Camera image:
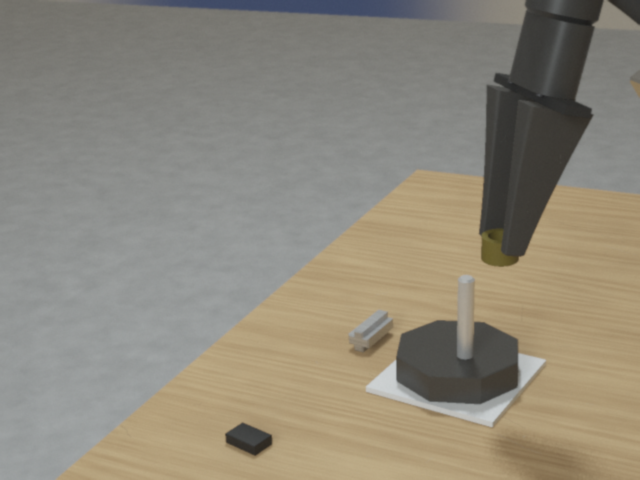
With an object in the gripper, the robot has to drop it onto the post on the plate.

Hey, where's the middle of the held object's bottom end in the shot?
(499, 259)
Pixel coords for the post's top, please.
(466, 277)
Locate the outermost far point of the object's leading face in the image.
(499, 251)
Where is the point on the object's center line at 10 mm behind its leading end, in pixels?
(500, 244)
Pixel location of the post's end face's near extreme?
(466, 280)
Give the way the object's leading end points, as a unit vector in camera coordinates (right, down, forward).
[0.04, 0.92, 0.40]
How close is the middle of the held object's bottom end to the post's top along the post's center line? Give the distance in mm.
21.2 mm
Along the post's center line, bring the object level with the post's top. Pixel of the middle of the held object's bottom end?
(499, 290)
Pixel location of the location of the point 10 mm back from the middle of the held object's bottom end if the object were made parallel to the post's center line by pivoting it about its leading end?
(500, 244)
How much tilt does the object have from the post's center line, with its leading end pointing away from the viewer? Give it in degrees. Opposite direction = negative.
1
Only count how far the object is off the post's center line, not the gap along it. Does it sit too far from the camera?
No.
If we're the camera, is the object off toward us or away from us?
toward us
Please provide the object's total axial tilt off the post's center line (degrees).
1
